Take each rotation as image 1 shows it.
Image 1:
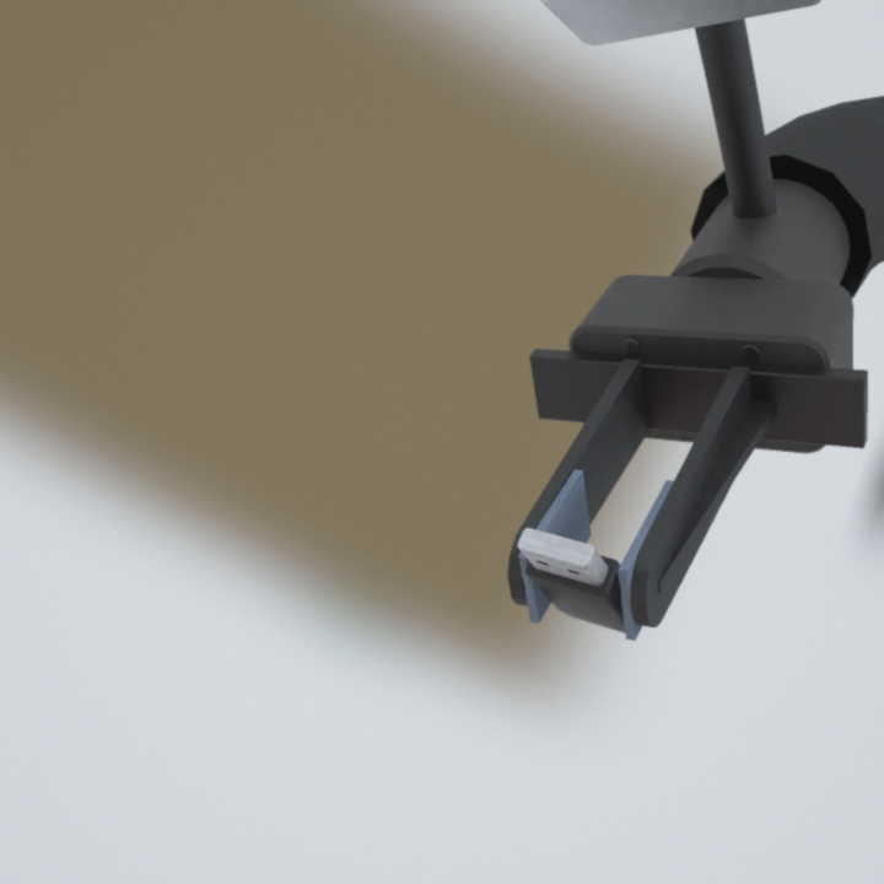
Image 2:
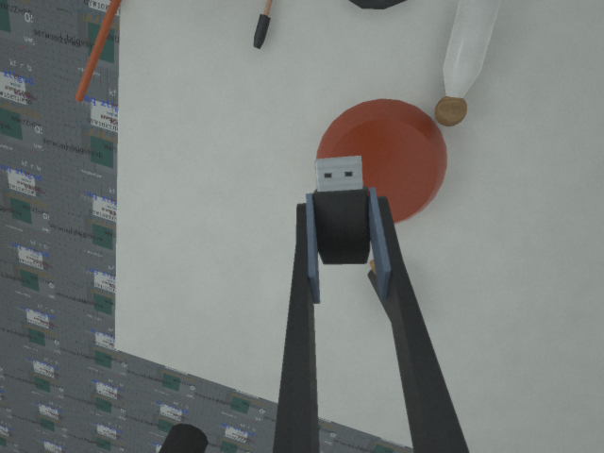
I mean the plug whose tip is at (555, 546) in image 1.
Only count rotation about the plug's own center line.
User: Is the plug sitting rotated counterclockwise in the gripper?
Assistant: no
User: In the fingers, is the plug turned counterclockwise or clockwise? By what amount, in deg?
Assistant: clockwise, 7°
